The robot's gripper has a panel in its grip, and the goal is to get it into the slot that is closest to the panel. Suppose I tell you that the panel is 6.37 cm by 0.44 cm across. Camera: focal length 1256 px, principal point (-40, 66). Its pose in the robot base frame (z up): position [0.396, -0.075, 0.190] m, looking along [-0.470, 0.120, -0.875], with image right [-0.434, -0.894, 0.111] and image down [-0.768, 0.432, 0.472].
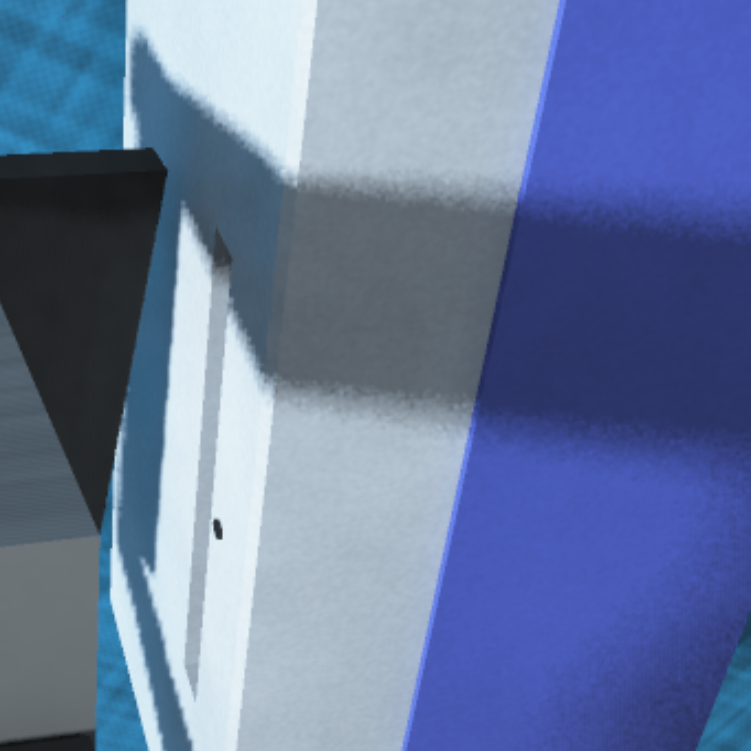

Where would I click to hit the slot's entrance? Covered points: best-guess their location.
(204, 488)
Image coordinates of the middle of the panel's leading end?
(118, 394)
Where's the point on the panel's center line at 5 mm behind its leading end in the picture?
(77, 398)
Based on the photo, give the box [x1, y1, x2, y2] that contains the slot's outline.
[184, 225, 232, 704]
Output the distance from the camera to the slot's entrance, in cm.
14.2 cm
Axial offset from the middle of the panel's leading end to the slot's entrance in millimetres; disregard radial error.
6.1 mm
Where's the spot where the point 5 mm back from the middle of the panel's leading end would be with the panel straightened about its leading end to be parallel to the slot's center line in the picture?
(75, 399)
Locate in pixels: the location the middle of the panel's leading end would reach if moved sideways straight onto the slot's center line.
(148, 495)
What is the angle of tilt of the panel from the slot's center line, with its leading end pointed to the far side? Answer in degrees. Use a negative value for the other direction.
9
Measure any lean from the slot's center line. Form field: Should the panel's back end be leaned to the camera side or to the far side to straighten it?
The back end should be leaned 9° to the far side.
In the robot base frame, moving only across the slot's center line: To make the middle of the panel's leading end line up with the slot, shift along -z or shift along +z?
+z
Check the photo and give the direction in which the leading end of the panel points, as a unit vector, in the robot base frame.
[-0.51, -0.85, -0.11]
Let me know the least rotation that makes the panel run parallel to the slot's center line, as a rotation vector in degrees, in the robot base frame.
[-6, 2, 7]
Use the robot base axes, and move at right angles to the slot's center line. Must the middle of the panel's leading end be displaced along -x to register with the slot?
Yes
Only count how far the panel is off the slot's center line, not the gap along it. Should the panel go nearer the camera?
Yes
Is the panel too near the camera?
No
